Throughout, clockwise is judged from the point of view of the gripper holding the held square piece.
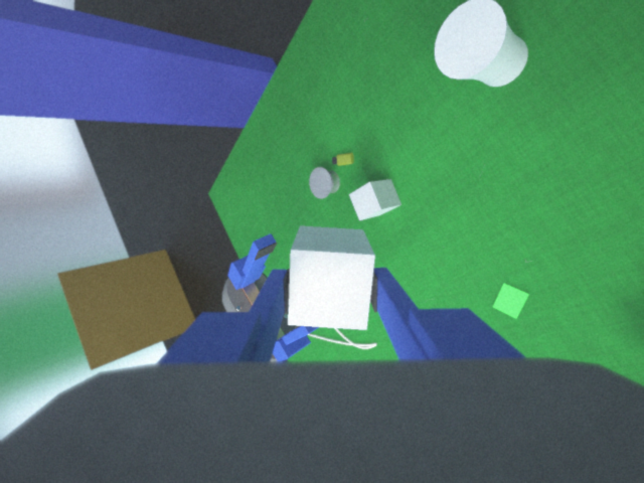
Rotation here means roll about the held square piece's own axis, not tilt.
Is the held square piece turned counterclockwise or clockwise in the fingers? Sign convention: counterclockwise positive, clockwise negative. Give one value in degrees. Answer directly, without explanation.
-4
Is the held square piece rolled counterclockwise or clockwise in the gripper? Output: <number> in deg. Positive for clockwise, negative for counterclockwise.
4
